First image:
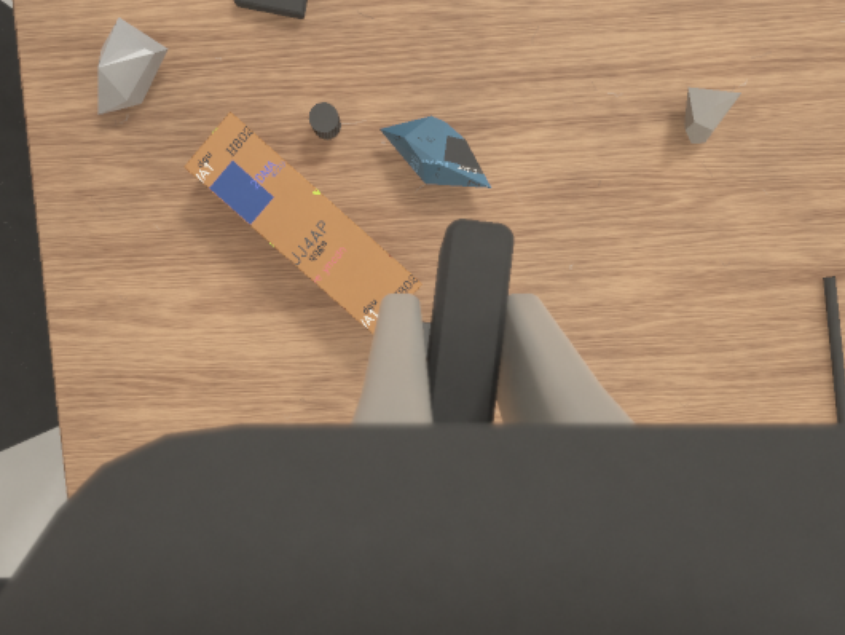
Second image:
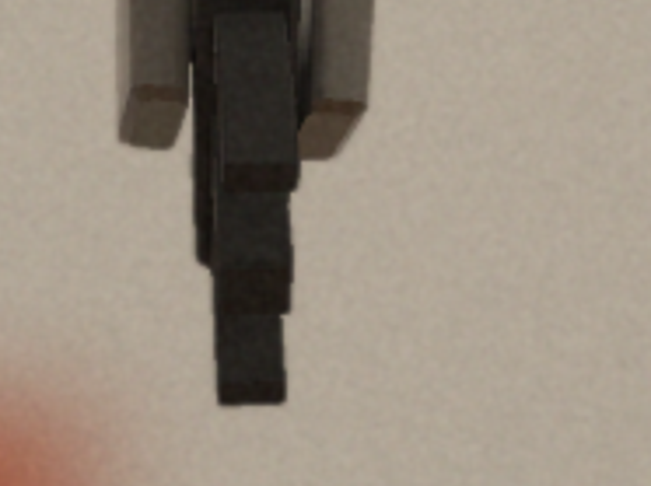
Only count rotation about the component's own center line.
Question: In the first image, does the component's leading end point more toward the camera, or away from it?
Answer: Away
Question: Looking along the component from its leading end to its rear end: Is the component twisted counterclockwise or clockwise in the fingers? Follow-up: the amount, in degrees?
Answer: Counterclockwise, 6.9°
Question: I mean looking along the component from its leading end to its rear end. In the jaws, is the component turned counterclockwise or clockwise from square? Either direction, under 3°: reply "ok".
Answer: Counterclockwise
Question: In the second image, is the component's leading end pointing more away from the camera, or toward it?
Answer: Toward
